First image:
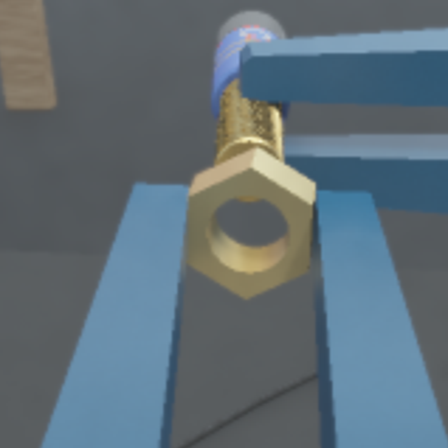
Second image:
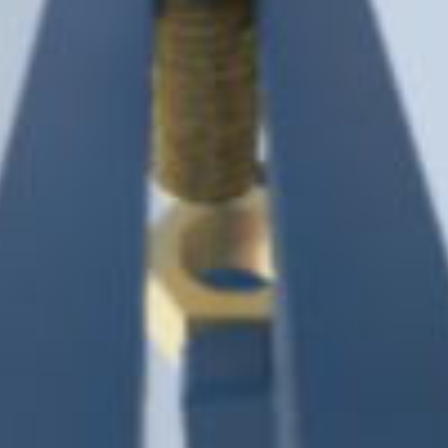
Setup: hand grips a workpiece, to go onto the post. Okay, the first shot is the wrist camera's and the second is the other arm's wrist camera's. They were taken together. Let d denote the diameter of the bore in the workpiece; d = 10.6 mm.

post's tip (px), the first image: (249, 171)
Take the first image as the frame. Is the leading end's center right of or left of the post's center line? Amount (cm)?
0.08 cm right
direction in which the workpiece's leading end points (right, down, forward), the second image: [0.01, -0.75, -0.66]
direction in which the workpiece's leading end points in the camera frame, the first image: [0.09, -0.36, 0.93]
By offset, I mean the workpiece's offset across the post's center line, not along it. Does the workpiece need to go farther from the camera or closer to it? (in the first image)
Closer to the camera, by 2.7 mm.
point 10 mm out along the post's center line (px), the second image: (204, 256)
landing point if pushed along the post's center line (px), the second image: (235, 180)
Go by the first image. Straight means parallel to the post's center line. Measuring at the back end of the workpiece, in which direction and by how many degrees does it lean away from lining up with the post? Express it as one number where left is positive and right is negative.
+4.9°
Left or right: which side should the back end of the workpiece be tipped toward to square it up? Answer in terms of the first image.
Right
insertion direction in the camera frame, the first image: [0.00, -0.38, 0.93]
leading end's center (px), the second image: (234, 249)
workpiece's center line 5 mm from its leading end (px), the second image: (232, 285)
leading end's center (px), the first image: (254, 211)
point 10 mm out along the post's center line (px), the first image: (248, 196)
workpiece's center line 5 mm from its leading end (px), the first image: (250, 224)
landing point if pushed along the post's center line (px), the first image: (254, 189)
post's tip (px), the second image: (205, 174)
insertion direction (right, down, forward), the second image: [0.00, -0.81, -0.59]
